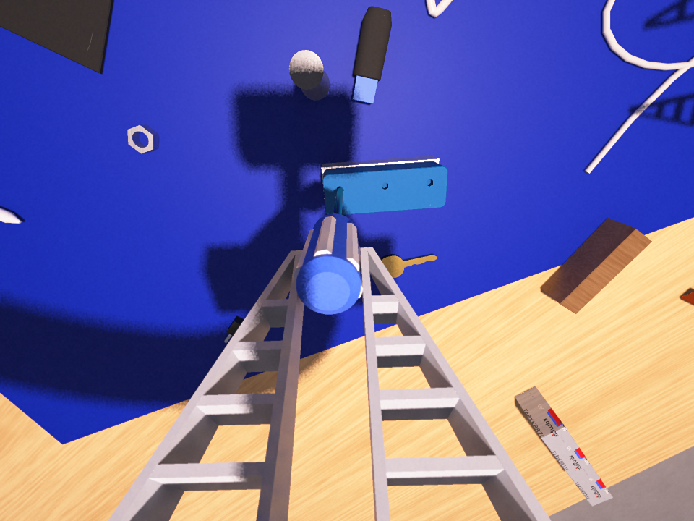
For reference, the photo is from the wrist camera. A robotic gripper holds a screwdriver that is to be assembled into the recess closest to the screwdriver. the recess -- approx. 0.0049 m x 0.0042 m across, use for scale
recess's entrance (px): (340, 189)
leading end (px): (340, 190)
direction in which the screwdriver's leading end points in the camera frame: [0.01, -0.40, 0.92]
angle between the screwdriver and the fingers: 24.5 deg
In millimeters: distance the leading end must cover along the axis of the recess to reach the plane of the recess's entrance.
Can't tell exactly from nearly end-on: about 0 to 21 mm. A look from the side would settle it.
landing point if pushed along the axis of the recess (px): (340, 189)
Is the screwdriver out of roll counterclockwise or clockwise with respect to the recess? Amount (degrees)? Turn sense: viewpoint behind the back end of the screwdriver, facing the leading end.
Can't tell exactly from this view: somewhere between 28.0 deg clockwise and 10.0 deg counterclockwise. A closer look or another angle would help.
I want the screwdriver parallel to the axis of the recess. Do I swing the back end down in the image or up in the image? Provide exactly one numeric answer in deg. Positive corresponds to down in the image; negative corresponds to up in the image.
+1.5
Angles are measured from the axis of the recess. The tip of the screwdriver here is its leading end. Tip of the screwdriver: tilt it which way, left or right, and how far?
2.9° to the left
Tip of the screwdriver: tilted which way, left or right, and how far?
2.9° to the right
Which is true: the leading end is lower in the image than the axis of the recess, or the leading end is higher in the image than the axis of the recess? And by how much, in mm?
0 mm
